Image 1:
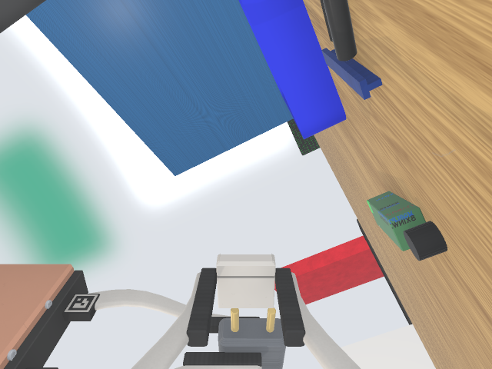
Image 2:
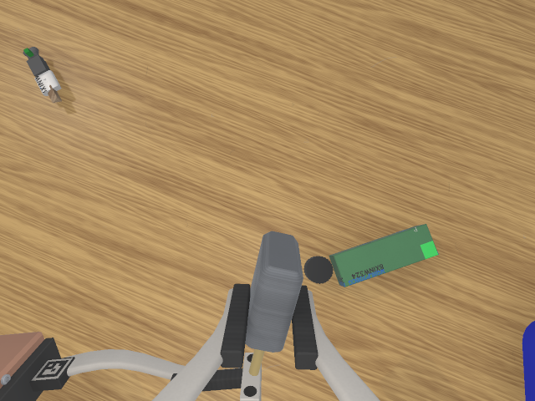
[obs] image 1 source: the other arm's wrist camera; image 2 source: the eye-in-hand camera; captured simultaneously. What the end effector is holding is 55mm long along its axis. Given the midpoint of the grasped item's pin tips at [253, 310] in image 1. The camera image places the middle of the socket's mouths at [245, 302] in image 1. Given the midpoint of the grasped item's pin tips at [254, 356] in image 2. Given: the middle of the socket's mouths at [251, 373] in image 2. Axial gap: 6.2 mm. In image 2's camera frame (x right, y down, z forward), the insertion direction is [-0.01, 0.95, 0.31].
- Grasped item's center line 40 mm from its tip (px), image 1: [251, 349]
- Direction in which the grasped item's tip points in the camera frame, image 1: [0.01, -0.80, -0.59]
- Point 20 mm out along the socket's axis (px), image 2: [251, 336]
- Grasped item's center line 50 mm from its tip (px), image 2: [279, 260]
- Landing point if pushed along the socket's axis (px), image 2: [254, 367]
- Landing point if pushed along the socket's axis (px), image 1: [253, 300]
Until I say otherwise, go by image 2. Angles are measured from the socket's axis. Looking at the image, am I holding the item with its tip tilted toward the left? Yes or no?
Yes
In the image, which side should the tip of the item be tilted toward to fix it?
Right
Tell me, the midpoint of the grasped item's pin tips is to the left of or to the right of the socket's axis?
Right
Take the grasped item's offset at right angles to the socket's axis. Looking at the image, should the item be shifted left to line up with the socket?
Yes
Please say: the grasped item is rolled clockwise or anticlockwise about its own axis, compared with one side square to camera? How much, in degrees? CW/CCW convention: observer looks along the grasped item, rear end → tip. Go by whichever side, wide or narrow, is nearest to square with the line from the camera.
Anticlockwise, 8°
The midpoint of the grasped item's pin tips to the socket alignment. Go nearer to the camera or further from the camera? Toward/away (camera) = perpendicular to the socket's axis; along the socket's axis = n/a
Nearer
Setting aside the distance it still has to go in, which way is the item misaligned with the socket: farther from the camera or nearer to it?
Farther
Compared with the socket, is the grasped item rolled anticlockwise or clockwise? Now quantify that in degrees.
0°
